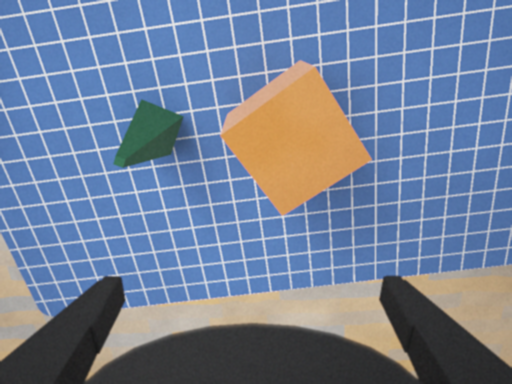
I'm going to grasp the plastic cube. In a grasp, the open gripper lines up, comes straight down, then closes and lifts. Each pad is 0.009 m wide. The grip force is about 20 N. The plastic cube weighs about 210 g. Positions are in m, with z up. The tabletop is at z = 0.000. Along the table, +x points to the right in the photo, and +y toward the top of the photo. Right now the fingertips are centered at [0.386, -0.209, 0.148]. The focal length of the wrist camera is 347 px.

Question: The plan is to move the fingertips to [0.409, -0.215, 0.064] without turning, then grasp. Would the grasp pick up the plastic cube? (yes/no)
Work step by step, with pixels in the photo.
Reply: Open fingertips: [212, 204] and [370, 204]
Their height above the table: 0.064 m
Way in: clear.
Between the pads: nothing. They close 0.002 m short of it.
Answer: no
